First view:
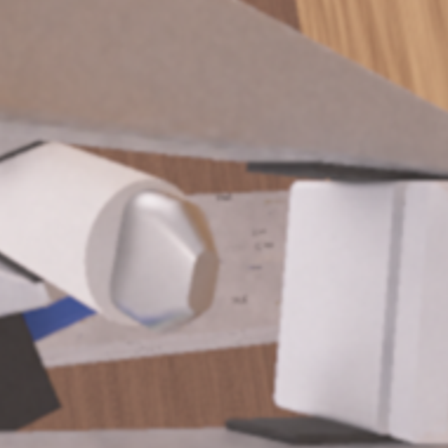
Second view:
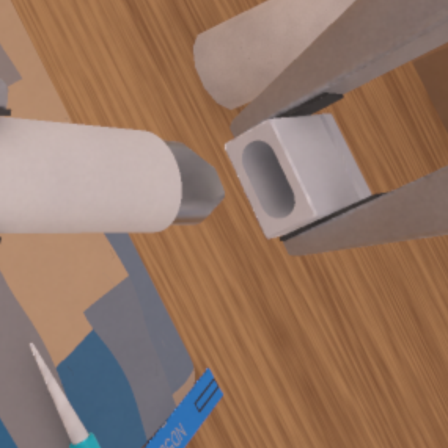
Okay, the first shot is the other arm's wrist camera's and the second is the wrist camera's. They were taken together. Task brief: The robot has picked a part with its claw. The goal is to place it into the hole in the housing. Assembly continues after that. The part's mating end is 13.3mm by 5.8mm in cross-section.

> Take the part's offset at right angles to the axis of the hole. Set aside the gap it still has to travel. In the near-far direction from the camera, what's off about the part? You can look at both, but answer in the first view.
It's too near the camera.
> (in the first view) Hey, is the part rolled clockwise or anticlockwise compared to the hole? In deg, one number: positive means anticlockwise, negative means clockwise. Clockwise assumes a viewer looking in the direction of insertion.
3
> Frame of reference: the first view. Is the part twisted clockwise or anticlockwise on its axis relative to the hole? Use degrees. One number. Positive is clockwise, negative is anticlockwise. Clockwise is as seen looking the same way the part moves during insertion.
-3
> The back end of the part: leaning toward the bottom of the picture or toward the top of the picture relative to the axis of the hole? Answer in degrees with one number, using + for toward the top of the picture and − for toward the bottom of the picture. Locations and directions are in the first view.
8
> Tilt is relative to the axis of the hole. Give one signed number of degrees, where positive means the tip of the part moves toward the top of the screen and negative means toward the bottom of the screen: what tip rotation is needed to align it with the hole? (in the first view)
8
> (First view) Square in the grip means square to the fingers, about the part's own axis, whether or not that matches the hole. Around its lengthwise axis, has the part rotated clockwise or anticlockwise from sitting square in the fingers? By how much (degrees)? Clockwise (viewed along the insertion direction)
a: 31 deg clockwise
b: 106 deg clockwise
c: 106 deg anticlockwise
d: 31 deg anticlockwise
d
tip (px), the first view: (203, 281)
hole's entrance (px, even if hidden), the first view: (340, 295)
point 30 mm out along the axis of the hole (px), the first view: (199, 278)
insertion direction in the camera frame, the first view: [0.59, -0.01, -0.81]
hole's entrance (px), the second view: (267, 179)
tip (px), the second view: (213, 184)
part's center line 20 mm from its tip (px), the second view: (129, 180)
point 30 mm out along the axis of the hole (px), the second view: (166, 197)
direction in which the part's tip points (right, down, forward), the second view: [0.73, 0.08, 0.68]
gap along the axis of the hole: 21.3 mm
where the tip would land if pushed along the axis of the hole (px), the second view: (282, 172)
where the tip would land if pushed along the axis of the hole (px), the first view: (306, 295)
